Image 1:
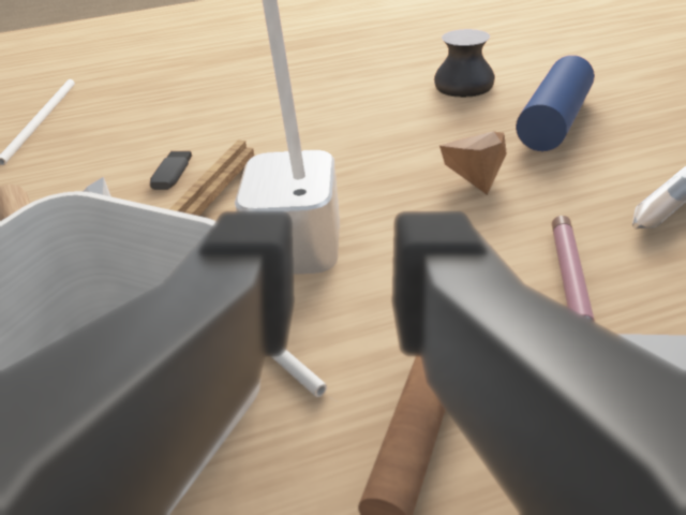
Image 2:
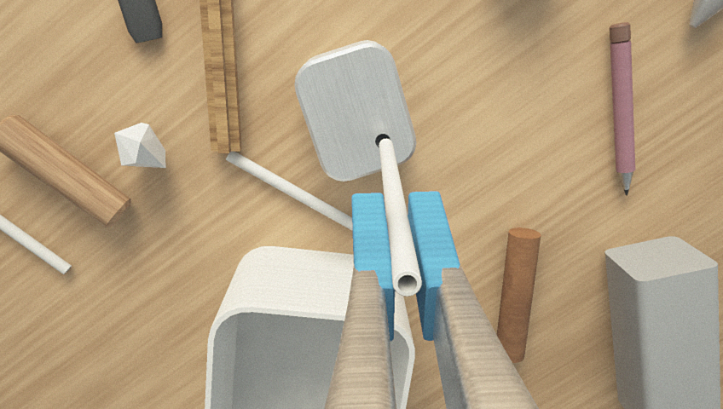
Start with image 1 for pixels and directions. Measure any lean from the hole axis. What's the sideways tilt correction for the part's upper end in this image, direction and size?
Right, 2°
